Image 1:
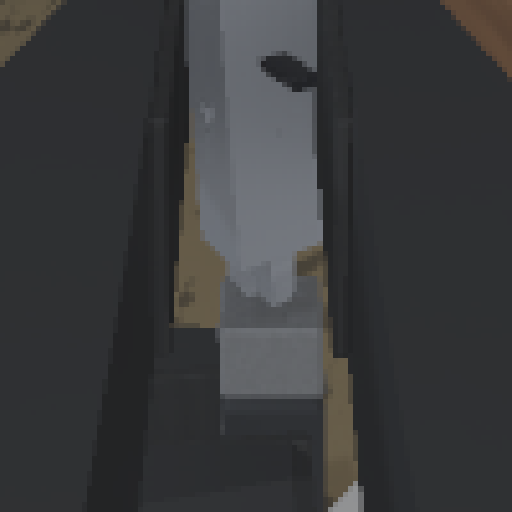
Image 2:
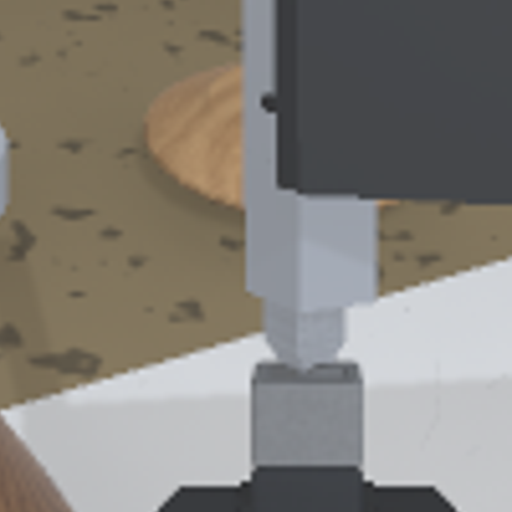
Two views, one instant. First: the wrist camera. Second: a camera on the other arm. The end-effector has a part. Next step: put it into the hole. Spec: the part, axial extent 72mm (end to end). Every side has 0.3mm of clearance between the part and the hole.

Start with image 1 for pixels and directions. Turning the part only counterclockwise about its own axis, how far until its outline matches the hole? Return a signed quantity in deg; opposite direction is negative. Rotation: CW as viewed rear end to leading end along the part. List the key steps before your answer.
Across its leading end, its midline runs from (252, 301) to (287, 288)
Matched to the hole, that would run from (249, 295) to (290, 293)
So it's rolled about 30° counterclockwise
Answer: -30
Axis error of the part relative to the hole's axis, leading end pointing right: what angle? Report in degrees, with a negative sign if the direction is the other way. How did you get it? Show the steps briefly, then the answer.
Leading end at (270, 294)
20 mm back along its center line: (253, 64)
If it were straight, that would be at (265, 63)
The difference has a component of 12.6 px left
At about 12.98 px/mm, that's 12.6 / 12.98 = 1.0 mm
Its rear end leans asin(1.0 / 20) = 3° that way, so its leading end points right
Answer: +3
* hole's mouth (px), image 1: (270, 301)
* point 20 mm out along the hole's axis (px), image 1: (266, 70)
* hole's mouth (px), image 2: (307, 371)
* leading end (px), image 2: (309, 362)
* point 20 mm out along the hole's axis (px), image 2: (307, 99)
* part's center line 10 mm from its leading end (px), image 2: (309, 229)
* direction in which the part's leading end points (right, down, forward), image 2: [0.00, 0.97, 0.25]
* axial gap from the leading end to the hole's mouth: 0.7 mm
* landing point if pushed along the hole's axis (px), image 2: (309, 371)
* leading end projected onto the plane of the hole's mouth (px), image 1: (270, 302)
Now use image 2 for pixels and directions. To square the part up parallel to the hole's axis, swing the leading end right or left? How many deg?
0°
